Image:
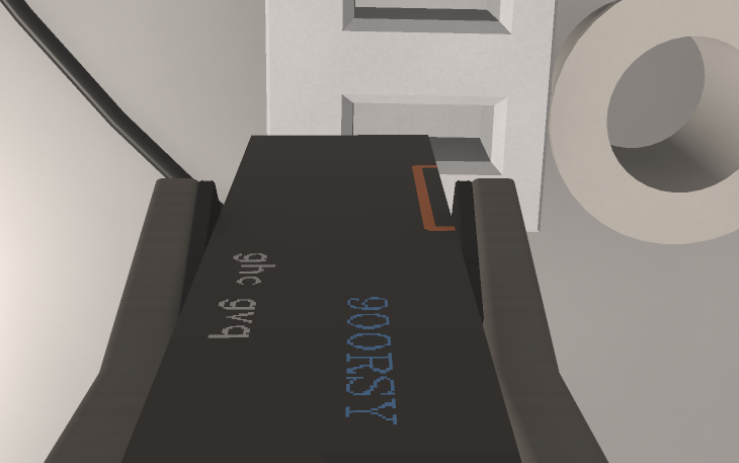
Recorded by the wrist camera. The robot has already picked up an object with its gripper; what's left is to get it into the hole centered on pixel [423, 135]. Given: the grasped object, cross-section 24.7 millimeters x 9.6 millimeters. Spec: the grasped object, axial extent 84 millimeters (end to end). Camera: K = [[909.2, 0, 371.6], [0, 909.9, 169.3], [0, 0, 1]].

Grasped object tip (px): (340, 167)
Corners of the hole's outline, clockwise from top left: (352, 105), (495, 107), (492, 164), (351, 162)
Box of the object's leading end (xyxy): [251, 134, 427, 199]
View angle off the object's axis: 18°
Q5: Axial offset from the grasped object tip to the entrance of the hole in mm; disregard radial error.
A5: Unclear from nearly end-on: roughly 33 to 51 mm. A side view would settle it.
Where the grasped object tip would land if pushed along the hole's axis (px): (345, 110)
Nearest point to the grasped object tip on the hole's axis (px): (438, 198)
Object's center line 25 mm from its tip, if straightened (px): (334, 228)
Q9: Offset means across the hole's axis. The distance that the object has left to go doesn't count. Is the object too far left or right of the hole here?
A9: left
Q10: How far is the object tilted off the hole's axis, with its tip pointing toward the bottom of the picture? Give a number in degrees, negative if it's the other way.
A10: -1
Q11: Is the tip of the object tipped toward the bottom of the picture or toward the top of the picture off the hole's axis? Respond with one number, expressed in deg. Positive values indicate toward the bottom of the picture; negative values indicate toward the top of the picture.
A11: -1
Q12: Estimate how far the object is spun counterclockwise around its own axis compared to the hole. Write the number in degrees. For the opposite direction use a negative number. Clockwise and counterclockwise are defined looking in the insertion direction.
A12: 1
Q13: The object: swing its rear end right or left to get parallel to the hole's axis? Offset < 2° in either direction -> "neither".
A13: neither
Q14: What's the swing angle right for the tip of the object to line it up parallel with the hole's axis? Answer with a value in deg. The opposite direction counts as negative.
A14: 1
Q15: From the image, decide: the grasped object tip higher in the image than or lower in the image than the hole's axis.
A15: Higher
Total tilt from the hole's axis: 1°
